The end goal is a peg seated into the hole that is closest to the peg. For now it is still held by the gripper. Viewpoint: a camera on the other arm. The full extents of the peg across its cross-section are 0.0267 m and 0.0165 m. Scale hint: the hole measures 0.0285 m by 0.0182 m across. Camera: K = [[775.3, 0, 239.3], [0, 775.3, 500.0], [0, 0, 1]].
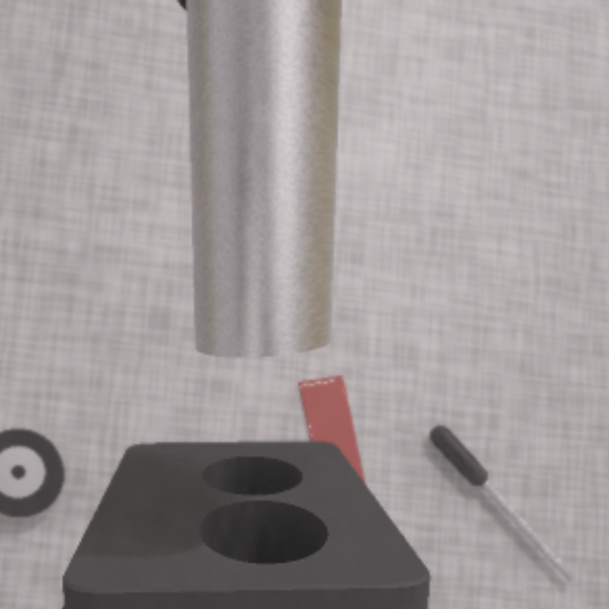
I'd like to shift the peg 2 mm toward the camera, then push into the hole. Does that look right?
No. That move goes the wrong way. Tilt the peg's tail end 3° away from the camera, pivoting on its tip. Roll it 21° counterclockwise, as seen from its tail end. Shift the peg 2 mm away from the camera. Then push it straight in.
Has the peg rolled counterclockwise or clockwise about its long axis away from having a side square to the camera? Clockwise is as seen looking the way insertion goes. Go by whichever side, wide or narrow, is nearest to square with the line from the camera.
Clockwise
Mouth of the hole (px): (262, 528)
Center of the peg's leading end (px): (265, 342)
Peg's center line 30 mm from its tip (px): (266, 84)
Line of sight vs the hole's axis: 72°
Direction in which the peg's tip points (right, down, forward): [0.01, 0.94, 0.33]
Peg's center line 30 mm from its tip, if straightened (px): (265, 86)
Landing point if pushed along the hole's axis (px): (264, 532)
